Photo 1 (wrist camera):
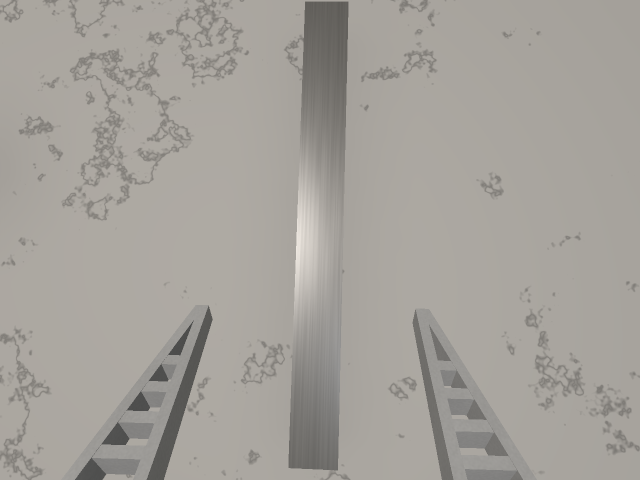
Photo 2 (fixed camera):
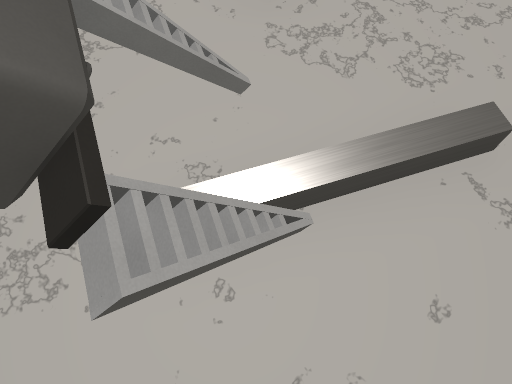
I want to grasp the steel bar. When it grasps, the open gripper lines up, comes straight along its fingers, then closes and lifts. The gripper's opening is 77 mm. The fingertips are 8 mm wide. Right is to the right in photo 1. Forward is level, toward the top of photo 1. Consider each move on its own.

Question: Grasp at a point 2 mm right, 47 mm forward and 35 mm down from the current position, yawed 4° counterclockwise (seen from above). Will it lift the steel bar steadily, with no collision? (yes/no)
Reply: yes

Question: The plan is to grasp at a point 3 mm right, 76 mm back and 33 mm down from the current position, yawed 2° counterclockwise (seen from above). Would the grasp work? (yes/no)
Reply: no

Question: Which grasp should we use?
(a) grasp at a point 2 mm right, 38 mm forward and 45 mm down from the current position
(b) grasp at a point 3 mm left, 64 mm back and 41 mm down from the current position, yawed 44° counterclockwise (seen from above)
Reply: (a)

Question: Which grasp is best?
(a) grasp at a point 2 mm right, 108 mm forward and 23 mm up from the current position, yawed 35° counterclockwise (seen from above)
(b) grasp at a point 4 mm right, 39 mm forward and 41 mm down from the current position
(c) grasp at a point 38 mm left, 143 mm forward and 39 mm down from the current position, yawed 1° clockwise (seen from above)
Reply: (b)

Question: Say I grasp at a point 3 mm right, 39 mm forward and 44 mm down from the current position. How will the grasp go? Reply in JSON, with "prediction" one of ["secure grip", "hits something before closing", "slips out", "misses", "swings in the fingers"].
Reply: {"prediction": "secure grip"}
